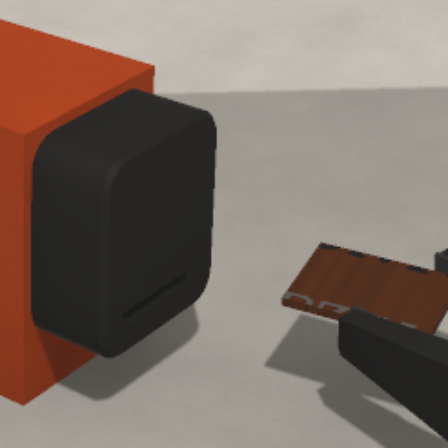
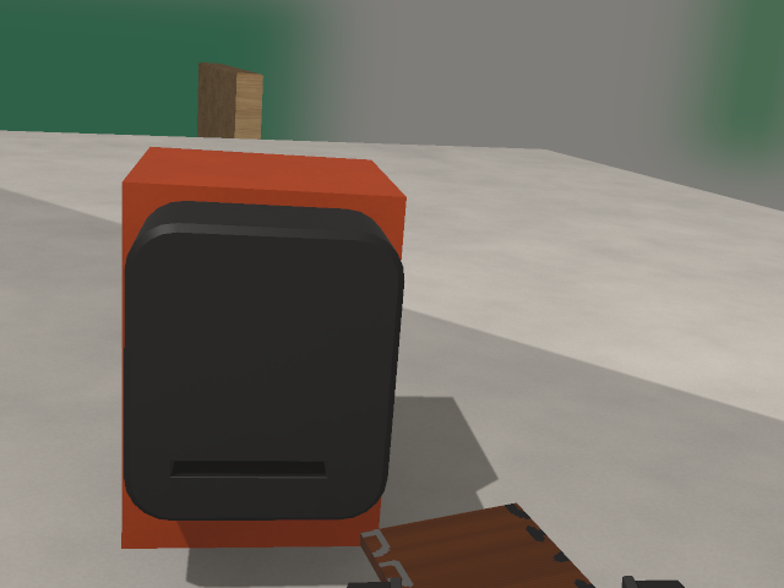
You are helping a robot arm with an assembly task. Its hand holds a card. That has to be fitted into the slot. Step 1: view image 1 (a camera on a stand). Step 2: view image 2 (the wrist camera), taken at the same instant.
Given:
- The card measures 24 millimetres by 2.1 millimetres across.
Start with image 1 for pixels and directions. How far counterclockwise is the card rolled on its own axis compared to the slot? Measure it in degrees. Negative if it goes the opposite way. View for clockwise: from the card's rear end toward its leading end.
5

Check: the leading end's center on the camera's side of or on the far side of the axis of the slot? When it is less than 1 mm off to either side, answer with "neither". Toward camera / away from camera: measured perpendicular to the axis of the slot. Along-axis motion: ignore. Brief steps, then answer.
Image 1: leading end at [301, 273], slot at [156, 296]
Image 2: leading end at [440, 522], slot at [250, 469]
Let g be the gap along the axis, d the offset away from image 1's camera, and s the offset downward in image 1
s ≈ -16.3 mm
In image 1 it looks 27.5 mm out along the axis: 0.88 g + 0.48 d + 0.01 s = 27.5
In image 2 it looks 26.8 mm across the axis (right is positive): 0.8 d - 0.6 s = 26.8
Solving: g = 19.8 mm, d = 21.3 mm
Final answer: Far side

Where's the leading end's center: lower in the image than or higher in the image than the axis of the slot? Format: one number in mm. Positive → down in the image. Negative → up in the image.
-16.3

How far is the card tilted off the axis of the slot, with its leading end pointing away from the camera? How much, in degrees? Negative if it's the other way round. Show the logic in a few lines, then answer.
If it were straight, the card would be seen about 65° from end-on
It's seen about 74° from end-on
Its rear end leans 74 - 65 = 9° away from the camera, so its leading end points towards the camera
Final answer: -9

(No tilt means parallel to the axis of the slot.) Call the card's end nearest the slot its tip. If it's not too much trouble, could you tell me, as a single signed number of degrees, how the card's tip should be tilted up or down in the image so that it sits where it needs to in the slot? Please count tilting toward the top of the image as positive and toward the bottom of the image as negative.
+6°

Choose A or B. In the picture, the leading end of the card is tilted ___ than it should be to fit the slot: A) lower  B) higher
A
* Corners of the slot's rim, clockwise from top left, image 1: [123, 313], [188, 270], [188, 280], [123, 324]
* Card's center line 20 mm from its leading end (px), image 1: [390, 296]
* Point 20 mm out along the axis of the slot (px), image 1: [234, 328]
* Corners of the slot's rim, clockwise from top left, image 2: [171, 461], [327, 462], [326, 477], [171, 476]
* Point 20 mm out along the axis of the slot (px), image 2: [251, 534]
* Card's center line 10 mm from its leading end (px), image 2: [467, 560]
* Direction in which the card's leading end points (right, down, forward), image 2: [-0.33, -0.28, 0.90]
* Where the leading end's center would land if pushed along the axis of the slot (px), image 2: [415, 460]
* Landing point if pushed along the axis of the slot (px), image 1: [224, 244]

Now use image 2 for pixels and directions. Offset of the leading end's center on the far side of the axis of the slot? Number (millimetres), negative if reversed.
4.8

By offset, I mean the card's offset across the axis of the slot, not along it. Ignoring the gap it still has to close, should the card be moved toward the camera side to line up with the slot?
Yes

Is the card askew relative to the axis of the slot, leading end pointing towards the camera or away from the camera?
Towards

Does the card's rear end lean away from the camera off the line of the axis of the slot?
Yes
